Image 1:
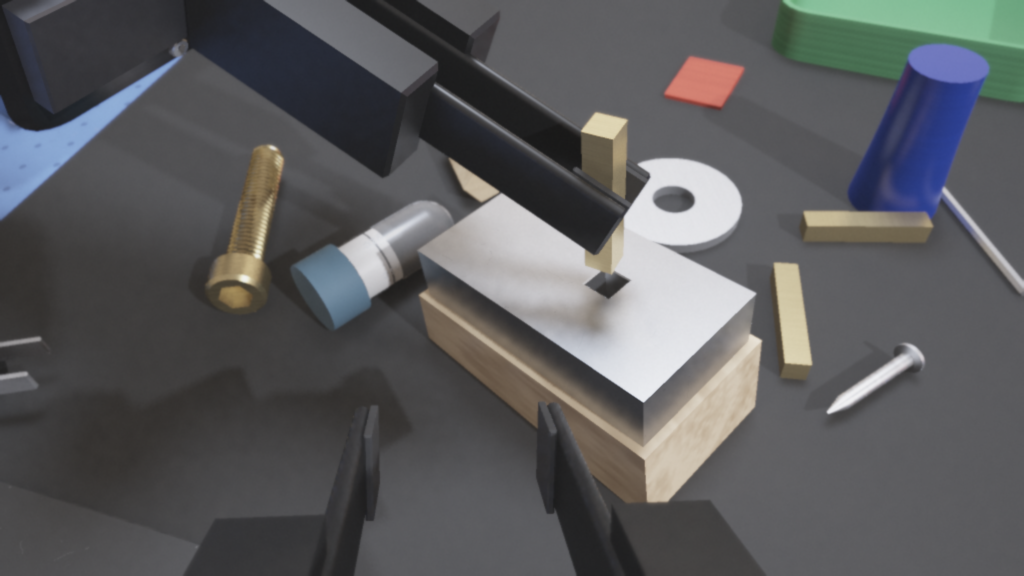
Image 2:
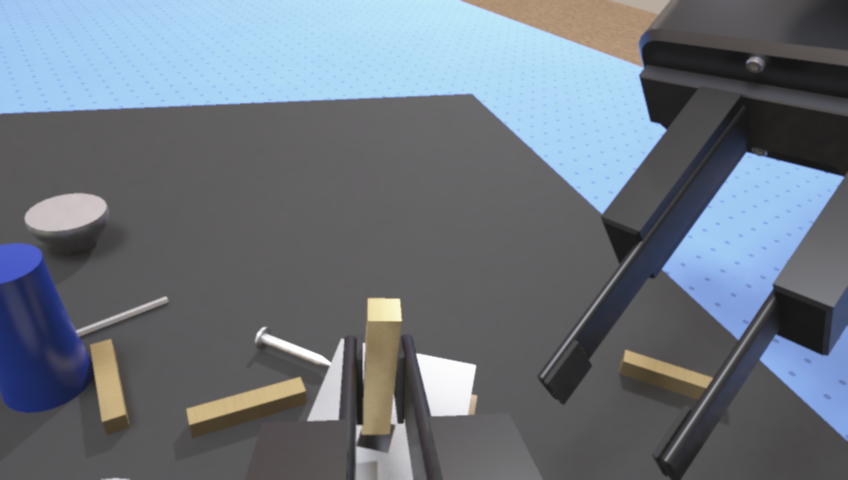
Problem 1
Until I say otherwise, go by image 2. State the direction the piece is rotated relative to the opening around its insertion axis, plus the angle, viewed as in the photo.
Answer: counterclockwise, 16°

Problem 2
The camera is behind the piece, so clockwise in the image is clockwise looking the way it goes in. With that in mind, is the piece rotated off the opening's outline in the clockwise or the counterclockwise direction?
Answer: It's rotated off in the counterclockwise direction.

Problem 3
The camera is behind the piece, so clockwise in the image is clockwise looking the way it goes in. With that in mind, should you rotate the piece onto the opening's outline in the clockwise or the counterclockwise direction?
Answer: Rotate it in the clockwise direction.

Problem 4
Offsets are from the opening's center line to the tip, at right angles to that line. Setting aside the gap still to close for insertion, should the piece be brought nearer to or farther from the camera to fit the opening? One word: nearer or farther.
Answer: farther

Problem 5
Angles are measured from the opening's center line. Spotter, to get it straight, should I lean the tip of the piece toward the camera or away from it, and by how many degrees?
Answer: Away from the camera, 3°

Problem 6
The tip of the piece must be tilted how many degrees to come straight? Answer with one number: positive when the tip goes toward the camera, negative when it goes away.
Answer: -3°

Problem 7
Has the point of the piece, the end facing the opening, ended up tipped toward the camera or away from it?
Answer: Toward the camera

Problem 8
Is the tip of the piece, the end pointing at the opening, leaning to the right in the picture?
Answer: No
